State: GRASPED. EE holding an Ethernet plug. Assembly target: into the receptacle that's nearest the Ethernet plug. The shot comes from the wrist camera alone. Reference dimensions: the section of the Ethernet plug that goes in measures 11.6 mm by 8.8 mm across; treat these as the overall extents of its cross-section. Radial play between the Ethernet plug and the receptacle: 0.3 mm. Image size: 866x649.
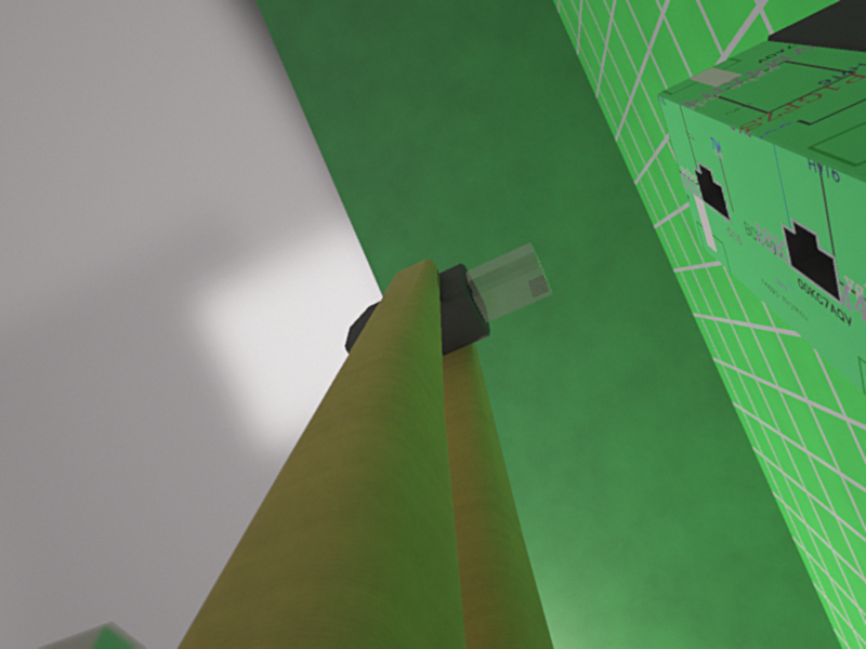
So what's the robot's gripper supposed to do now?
It's lined up and straight, so slide it straight in.
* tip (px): [542, 268]
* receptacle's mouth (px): [711, 194]
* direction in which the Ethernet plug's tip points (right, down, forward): [0.89, -0.39, -0.23]
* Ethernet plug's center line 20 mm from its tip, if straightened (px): [455, 307]
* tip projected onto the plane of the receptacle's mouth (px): [711, 194]
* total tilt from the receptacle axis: 0 degrees
